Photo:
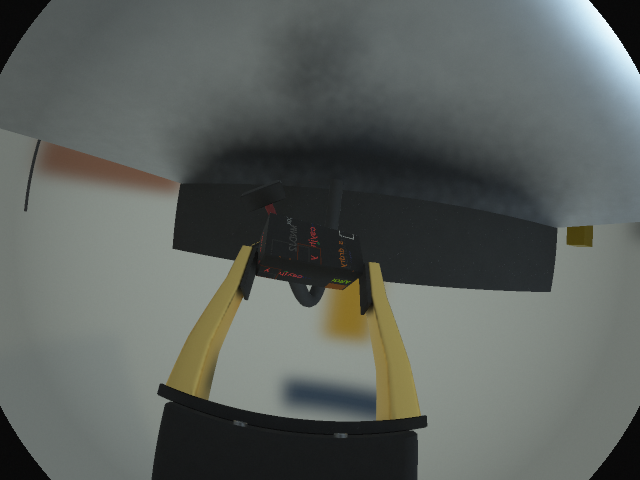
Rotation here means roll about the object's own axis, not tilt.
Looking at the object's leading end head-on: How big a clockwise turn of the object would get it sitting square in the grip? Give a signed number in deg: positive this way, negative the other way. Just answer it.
+18
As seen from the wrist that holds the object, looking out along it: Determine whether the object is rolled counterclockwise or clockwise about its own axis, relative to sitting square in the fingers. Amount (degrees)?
18 degrees clockwise
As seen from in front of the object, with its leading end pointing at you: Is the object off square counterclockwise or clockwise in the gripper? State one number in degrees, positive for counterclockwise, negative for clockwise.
+18
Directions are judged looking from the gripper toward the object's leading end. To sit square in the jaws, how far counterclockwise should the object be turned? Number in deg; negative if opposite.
+18
